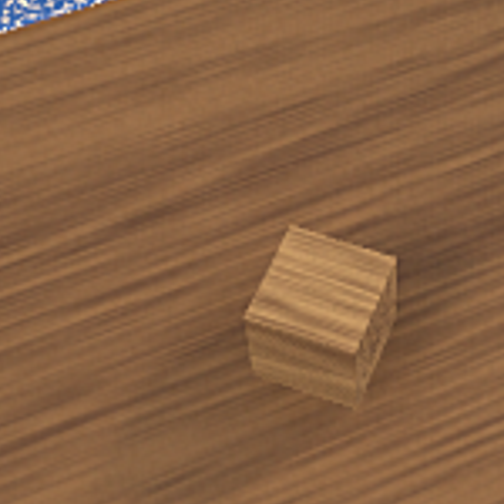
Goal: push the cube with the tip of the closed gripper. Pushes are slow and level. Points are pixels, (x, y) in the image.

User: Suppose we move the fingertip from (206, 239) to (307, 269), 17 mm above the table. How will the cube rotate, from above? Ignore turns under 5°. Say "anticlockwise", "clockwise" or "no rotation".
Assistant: clockwise
